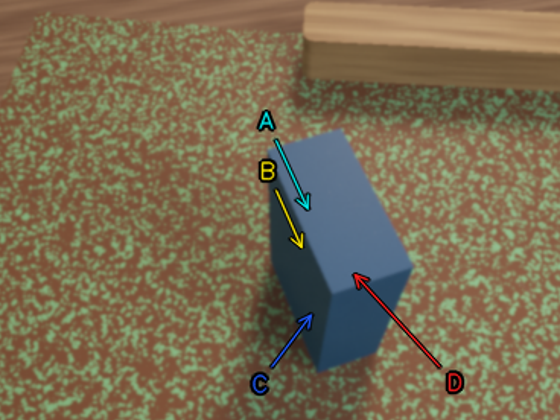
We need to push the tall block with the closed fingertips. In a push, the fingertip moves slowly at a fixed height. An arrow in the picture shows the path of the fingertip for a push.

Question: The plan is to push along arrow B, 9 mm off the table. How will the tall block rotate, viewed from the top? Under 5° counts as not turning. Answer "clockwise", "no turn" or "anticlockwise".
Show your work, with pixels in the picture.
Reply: The push goes from (276, 190) to (301, 247).
In the picture, it goes mostly down.
The center of mass is at (328, 262). Projected to the push's height, it's at (323, 293).
The push's line passes through the center of mass.
Pushing down, through the center of mass, slides it with almost no turn.
Answer: no turn
